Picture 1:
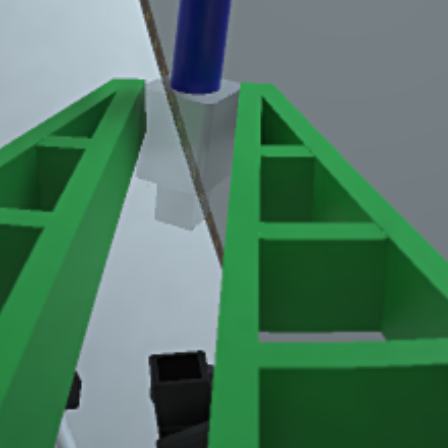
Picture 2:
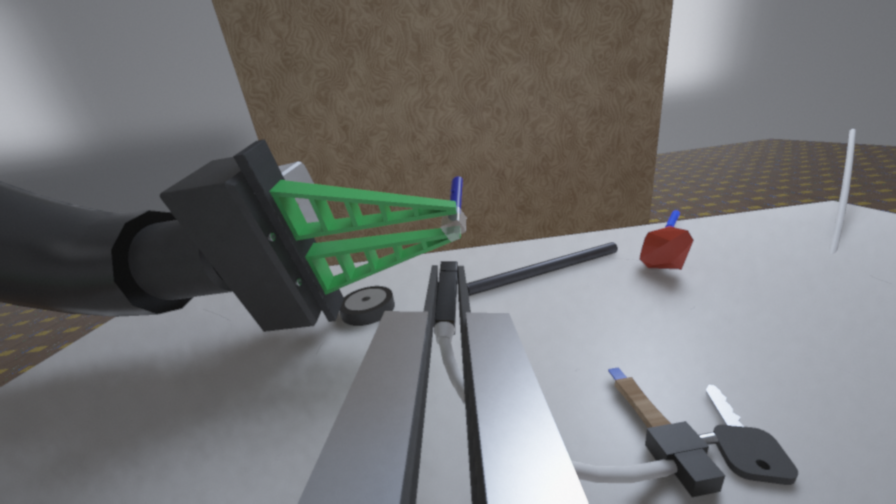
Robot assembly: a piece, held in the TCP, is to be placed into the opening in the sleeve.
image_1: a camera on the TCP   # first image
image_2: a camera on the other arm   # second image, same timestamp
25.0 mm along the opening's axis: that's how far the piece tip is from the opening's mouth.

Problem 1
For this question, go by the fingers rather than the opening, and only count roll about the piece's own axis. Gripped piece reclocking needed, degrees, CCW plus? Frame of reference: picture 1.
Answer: +21°

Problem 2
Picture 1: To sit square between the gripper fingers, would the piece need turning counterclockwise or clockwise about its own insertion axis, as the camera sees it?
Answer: Counterclockwise

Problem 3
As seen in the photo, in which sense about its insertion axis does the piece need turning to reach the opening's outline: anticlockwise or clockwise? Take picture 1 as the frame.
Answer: anticlockwise

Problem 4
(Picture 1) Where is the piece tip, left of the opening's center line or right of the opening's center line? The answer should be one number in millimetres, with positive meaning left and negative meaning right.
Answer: -2.5

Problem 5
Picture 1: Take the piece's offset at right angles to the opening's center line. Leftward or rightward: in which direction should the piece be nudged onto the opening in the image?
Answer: Leftward

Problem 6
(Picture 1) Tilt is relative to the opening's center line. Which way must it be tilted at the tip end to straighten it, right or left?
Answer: right

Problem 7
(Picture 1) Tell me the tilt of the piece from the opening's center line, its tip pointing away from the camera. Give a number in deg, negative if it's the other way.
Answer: -1

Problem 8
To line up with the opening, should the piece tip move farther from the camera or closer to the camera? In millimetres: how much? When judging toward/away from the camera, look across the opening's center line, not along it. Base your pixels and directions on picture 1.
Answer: closer, 0.9 mm

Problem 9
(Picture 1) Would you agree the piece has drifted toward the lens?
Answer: No
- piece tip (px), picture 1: (181, 218)
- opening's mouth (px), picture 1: (178, 367)
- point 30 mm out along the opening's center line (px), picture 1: (160, 190)
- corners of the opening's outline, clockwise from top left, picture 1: (156, 357), (197, 353), (202, 378), (158, 381)
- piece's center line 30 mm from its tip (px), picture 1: (204, 6)
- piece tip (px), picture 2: (452, 237)
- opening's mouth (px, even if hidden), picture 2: (449, 267)
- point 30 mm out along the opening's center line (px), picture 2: (451, 236)
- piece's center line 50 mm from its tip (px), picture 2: (456, 188)
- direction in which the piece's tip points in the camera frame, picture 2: [-0.06, 0.69, -0.72]
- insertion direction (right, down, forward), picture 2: [-0.05, 0.56, -0.82]
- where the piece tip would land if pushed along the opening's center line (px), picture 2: (450, 263)
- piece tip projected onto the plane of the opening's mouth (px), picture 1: (195, 363)
